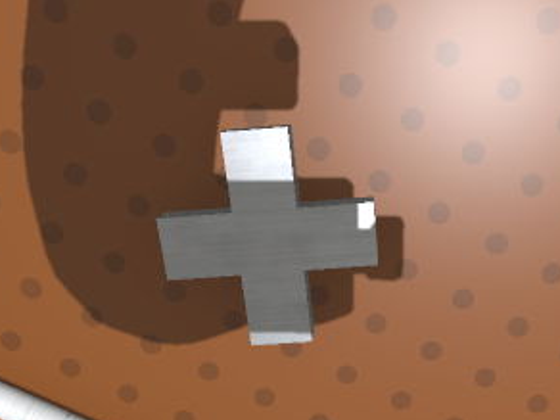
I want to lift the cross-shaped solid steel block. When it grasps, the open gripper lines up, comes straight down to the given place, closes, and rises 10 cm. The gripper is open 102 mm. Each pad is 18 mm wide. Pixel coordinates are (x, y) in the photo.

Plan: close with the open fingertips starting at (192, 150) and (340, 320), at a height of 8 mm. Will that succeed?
Yes
